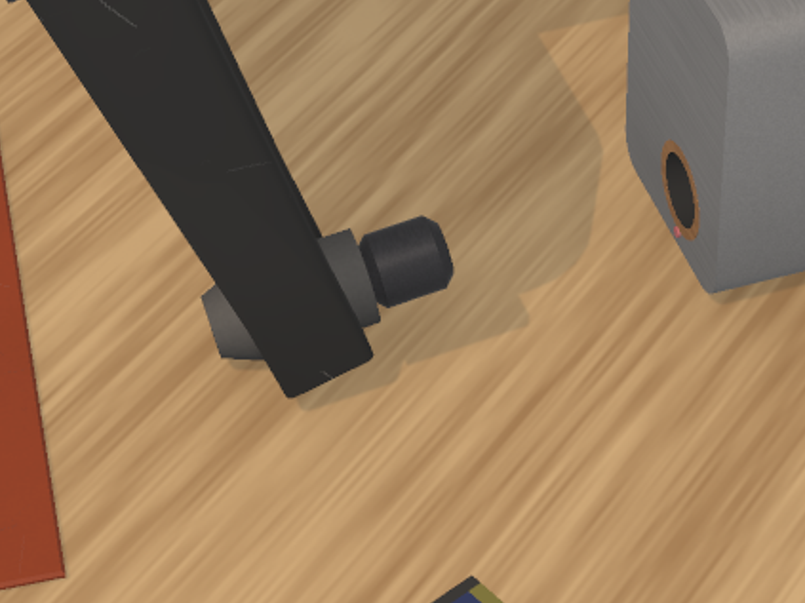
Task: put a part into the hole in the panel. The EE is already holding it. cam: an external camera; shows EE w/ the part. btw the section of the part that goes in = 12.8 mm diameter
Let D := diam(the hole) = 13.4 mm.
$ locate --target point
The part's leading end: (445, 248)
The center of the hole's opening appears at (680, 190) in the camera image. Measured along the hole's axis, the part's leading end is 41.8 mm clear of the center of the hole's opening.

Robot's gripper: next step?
Tilt the part's back end 6 degrees up in the image and 6 degrees closer to the camera, pivoting on its tip. Shift the part 1 mm up in the image. Then push it straight in.
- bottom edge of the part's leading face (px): (453, 273)
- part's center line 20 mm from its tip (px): (330, 287)
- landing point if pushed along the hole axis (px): (680, 193)
